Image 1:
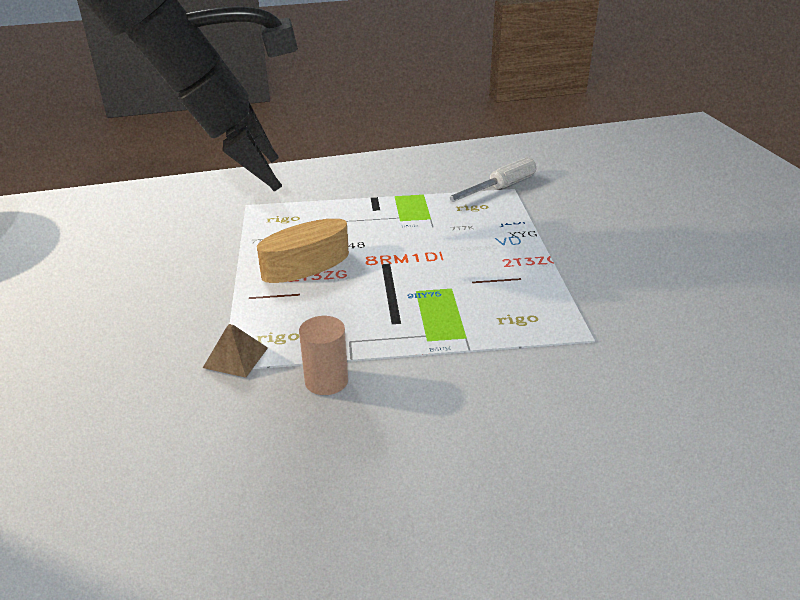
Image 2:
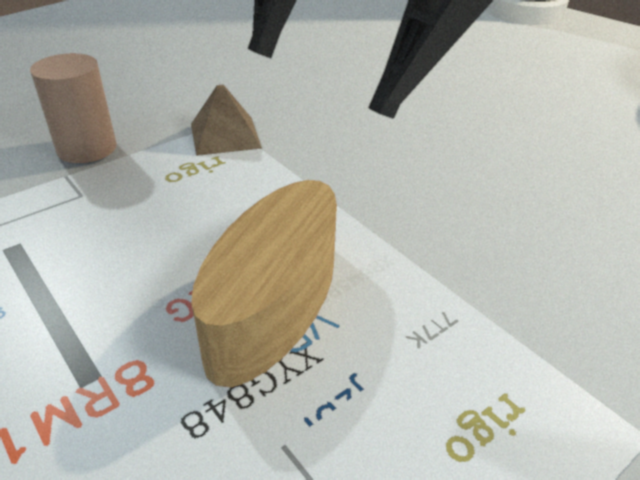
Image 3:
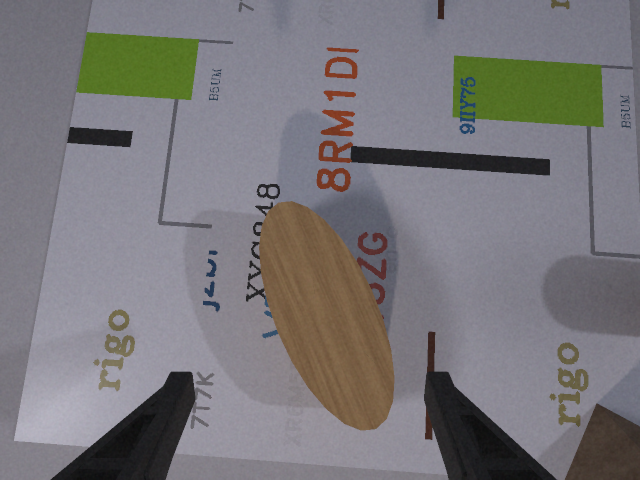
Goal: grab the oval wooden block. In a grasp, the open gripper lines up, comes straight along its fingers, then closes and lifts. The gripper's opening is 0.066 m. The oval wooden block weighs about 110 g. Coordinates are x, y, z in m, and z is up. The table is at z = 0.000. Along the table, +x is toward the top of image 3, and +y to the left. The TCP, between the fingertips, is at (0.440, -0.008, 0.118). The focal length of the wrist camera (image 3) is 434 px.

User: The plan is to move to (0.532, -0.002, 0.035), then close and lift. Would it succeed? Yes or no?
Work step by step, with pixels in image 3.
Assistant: Open fingertips: (237, 172) and (366, 172)
Their height above the table: 0.035 m
Way in: clear.
Between the pads: nothing. They close 0.008 m to the side of it.
Answer: No

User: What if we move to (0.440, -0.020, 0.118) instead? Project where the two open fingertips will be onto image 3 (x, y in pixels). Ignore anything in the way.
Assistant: (237, 385) and (467, 385)

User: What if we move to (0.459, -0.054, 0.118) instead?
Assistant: (355, 320) and (580, 321)

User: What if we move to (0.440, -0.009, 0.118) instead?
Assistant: (198, 385) and (428, 385)

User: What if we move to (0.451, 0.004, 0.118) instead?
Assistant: (155, 346) and (381, 346)

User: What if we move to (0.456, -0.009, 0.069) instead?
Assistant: (234, 325) and (397, 326)

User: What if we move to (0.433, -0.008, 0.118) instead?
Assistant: (193, 411) and (425, 411)

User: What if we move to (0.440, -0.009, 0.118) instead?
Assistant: (197, 385) and (427, 385)

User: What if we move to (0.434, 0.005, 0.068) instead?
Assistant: (198, 381) and (364, 381)
